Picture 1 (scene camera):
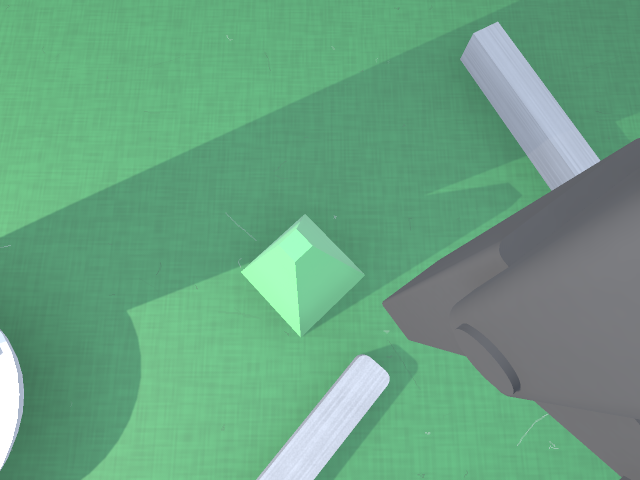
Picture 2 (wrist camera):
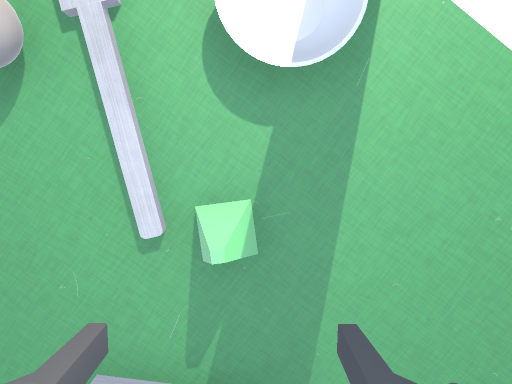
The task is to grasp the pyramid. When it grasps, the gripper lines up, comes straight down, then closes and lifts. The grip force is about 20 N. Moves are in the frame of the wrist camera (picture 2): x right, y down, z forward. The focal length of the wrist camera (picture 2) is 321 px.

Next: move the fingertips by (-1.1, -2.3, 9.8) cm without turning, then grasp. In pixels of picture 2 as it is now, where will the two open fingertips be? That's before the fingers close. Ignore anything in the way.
(158, 237) and (284, 237)

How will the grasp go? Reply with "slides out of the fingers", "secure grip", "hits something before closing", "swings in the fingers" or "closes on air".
secure grip

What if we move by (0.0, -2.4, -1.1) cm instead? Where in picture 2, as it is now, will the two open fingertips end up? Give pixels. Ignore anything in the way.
(93, 279) and (345, 280)

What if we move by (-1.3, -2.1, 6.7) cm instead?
(138, 248) and (284, 249)

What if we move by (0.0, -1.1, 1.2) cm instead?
(121, 296) and (330, 297)

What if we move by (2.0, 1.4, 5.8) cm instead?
(193, 314) and (346, 315)

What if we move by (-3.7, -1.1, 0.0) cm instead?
(6, 307) and (236, 308)

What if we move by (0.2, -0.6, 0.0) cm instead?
(112, 321) and (342, 322)

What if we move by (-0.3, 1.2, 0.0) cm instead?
(100, 371) and (329, 372)
